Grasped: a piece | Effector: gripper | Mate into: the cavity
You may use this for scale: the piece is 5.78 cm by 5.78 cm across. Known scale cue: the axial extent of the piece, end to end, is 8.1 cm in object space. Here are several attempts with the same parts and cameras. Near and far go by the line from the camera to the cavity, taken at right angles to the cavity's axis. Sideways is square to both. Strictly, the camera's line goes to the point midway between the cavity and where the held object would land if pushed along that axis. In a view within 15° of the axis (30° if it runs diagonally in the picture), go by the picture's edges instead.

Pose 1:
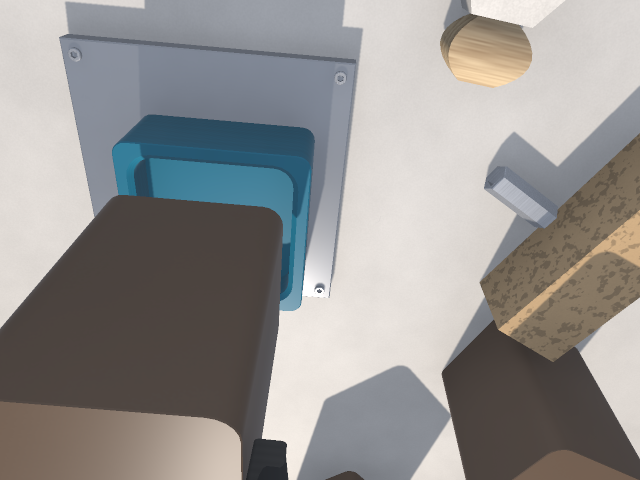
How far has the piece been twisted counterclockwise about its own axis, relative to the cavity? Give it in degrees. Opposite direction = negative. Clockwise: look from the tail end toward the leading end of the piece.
0
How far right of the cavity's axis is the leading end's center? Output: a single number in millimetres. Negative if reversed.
-0.2
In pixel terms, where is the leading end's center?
(198, 273)
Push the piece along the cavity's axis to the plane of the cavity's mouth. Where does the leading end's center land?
(214, 235)

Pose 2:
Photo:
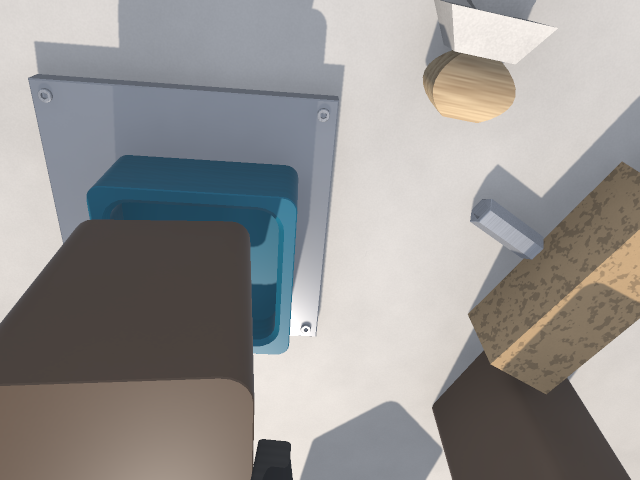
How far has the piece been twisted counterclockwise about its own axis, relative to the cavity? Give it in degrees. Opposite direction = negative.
0
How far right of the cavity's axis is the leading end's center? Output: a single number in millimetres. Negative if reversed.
-7.8
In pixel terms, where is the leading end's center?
(168, 294)
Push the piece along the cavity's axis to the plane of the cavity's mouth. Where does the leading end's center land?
(174, 279)

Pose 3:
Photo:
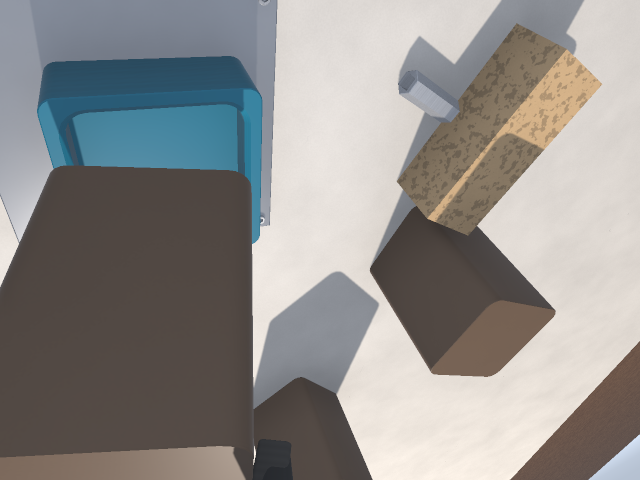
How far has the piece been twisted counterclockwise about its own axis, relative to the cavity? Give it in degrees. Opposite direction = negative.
0
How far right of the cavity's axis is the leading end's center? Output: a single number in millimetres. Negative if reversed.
-5.3
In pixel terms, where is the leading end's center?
(162, 237)
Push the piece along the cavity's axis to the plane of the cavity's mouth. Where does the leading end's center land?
(152, 187)

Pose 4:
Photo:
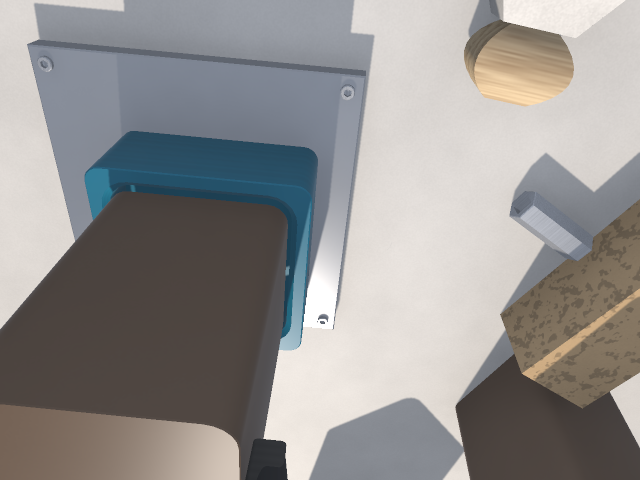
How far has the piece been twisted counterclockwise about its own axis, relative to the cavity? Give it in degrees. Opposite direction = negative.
0
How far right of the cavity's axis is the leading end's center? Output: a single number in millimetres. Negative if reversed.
0.0
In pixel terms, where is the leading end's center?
(203, 270)
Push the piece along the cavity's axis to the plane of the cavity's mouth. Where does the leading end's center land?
(203, 270)

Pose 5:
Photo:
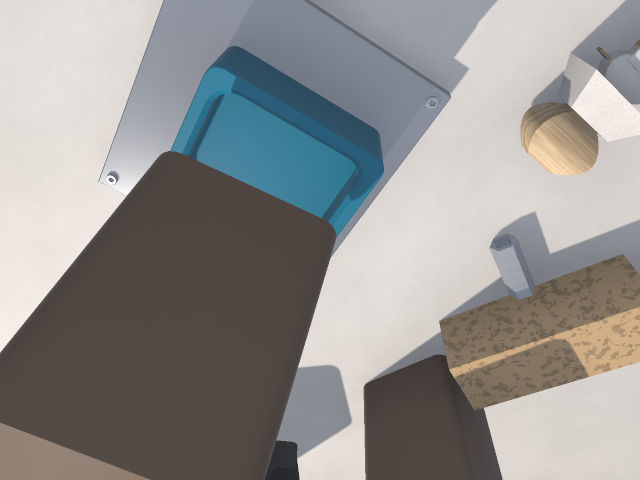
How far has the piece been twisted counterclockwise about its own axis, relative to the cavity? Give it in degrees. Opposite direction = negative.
7
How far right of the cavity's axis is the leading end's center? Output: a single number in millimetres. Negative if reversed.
-3.0
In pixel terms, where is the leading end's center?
(230, 246)
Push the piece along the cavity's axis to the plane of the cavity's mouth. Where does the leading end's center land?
(249, 197)

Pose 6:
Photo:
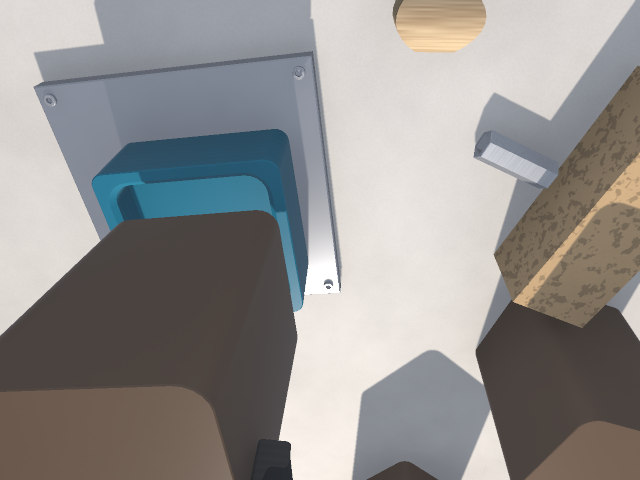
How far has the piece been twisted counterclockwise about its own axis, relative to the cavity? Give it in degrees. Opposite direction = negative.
0
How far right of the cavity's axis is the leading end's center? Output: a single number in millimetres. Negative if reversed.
7.5
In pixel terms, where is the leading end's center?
(209, 288)
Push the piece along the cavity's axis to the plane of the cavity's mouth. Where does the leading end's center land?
(225, 247)

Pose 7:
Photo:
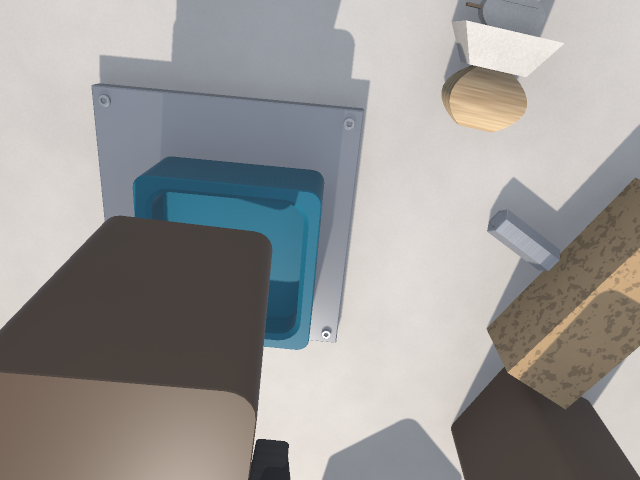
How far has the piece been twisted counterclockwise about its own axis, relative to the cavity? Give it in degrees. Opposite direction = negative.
-4
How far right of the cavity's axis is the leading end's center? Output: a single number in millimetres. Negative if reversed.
-8.3
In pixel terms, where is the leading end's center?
(185, 297)
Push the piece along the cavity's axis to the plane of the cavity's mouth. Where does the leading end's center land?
(203, 268)

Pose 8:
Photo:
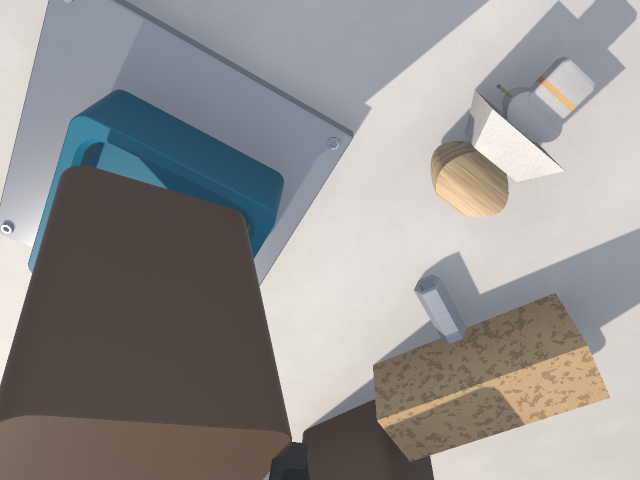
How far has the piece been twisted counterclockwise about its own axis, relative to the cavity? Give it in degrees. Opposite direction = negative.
1
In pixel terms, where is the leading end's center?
(138, 256)
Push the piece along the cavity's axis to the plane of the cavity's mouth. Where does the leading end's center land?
(150, 238)
